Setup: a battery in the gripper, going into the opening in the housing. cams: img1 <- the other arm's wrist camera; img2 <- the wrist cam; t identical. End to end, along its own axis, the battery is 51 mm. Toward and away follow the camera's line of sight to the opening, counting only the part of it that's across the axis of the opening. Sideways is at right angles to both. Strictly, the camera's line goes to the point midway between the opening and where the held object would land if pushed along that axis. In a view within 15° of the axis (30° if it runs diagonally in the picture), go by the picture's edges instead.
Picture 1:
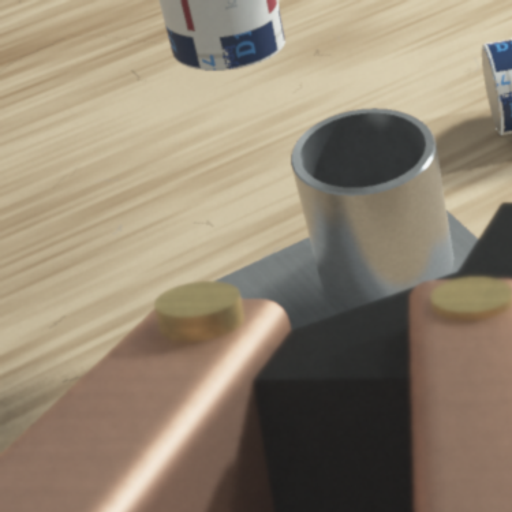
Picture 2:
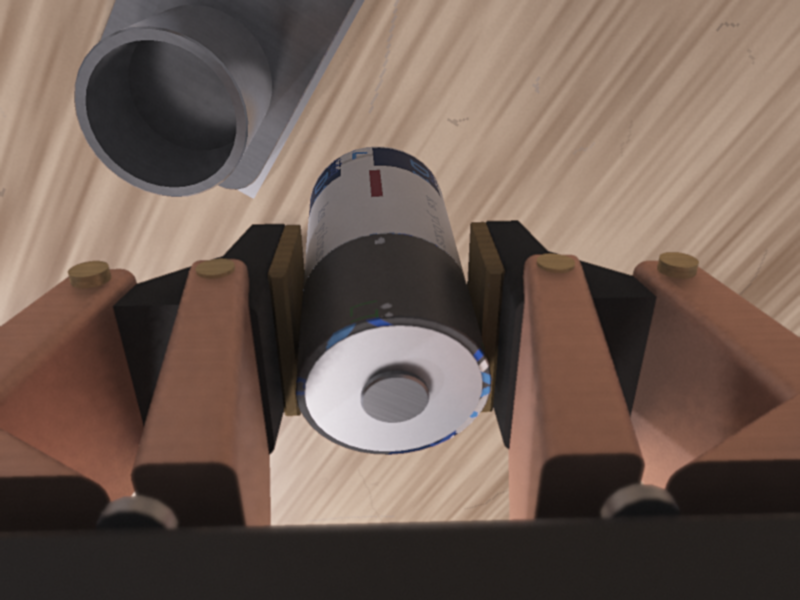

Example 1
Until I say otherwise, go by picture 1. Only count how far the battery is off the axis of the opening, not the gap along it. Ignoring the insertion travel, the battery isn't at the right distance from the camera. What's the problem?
It's too far from the camera.
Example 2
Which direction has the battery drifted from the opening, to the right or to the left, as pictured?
It has drifted to the left.
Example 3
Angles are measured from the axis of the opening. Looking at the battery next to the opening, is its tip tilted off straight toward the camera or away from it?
Its tip is tilted off toward the camera.
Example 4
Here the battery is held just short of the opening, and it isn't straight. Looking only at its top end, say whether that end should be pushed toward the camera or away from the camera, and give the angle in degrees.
Toward the camera, 6°
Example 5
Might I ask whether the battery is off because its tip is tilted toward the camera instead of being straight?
Yes
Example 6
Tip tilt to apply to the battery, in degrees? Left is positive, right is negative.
-2°
